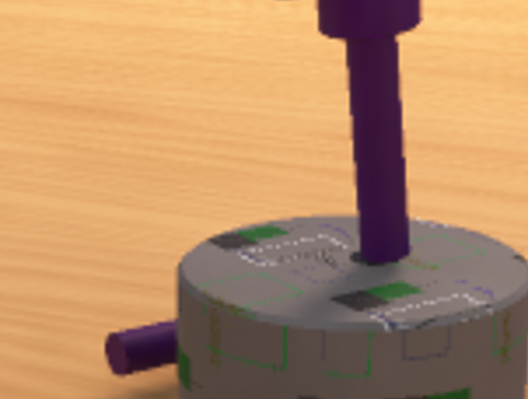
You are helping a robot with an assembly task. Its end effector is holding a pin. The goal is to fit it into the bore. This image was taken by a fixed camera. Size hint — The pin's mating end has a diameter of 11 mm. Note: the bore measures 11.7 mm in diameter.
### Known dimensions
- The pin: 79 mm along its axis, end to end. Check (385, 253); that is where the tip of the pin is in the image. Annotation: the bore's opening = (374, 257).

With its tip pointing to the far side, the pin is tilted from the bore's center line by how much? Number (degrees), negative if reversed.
3

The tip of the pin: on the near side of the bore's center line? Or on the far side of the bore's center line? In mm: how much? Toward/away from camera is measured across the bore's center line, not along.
Can't tell exactly from this view: probably between 13.0 mm to the near side and 2.0 mm to the near side. A closer look or another angle would help.

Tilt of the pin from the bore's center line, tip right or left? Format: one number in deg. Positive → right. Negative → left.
5
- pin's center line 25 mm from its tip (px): (378, 145)
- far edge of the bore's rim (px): (375, 249)
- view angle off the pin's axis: 69°
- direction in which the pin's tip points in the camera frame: [0.13, 0.90, 0.42]
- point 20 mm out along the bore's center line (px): (377, 171)
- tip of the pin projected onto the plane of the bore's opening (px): (385, 264)
